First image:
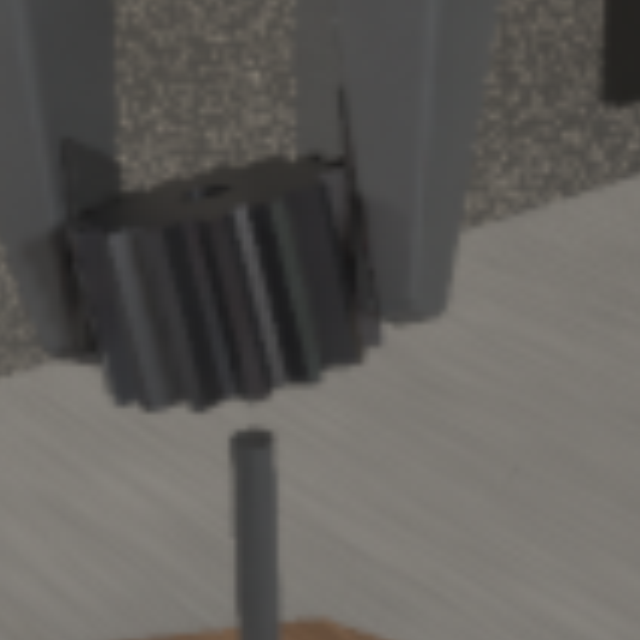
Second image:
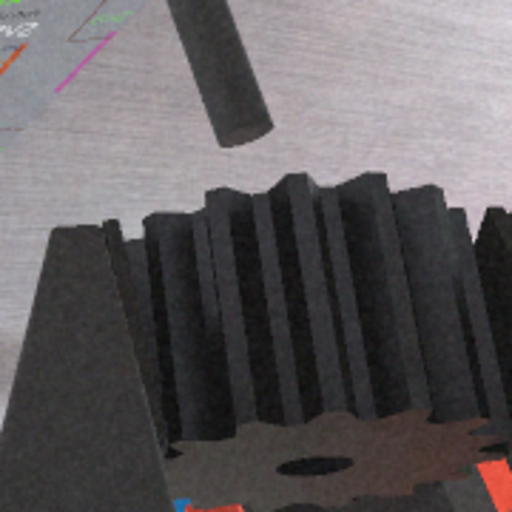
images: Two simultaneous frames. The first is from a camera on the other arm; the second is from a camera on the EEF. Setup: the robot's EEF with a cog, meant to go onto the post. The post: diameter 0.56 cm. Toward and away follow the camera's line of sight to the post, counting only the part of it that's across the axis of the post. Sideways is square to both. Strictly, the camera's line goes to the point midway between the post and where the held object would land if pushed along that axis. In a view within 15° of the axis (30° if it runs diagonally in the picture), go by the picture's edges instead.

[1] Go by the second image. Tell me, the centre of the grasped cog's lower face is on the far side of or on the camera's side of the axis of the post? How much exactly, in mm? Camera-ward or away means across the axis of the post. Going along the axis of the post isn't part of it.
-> Far side, 2.2 mm

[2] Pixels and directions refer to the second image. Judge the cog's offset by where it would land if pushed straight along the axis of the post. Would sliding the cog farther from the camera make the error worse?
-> Yes

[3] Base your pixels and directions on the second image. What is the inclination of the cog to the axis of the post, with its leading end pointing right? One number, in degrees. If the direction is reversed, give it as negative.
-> 10.0

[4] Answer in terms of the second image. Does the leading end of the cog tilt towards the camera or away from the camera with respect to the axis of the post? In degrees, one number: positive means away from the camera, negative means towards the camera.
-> 10.4

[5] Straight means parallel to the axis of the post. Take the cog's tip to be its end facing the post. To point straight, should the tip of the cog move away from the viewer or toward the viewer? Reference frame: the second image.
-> toward
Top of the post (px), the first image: (252, 438)
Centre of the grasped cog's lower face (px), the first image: (245, 363)
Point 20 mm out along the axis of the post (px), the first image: (247, 291)
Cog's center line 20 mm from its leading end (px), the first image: (208, 204)
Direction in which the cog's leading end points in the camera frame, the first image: [0.24, 0.95, 0.22]
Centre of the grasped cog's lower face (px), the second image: (280, 250)
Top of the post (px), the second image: (246, 135)
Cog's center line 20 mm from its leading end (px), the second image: (312, 450)
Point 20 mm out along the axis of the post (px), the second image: (317, 326)
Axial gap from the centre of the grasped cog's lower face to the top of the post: 11.5 mm
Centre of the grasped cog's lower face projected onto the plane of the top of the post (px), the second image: (241, 143)
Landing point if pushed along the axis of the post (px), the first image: (248, 447)
